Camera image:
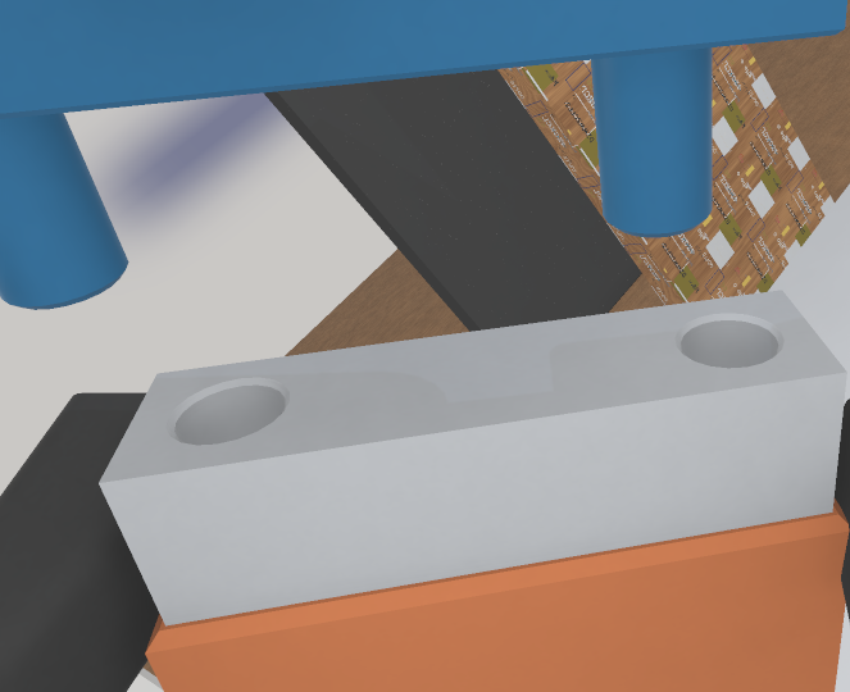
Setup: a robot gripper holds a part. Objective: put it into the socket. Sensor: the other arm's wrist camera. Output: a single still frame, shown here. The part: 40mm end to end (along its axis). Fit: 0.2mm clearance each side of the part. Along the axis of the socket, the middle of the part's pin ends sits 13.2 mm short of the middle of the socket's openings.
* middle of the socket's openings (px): (488, 372)
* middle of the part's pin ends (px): (371, 249)
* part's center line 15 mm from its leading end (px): (315, 30)
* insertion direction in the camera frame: [0.05, 0.86, 0.51]
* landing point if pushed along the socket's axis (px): (404, 402)
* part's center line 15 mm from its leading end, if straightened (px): (322, 27)

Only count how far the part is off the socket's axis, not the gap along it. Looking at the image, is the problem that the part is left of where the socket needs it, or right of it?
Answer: It's left of it.

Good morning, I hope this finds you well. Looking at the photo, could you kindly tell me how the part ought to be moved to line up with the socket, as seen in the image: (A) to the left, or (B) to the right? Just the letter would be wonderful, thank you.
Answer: B

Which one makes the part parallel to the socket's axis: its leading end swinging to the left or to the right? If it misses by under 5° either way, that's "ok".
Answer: ok

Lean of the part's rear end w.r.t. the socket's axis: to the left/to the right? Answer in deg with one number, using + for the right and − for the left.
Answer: -1

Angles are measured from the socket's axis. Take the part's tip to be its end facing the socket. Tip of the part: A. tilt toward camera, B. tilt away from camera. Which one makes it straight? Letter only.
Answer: A

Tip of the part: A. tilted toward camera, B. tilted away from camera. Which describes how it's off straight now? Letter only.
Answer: B

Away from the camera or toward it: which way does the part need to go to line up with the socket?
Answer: away

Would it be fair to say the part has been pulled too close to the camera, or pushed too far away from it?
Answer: pulled
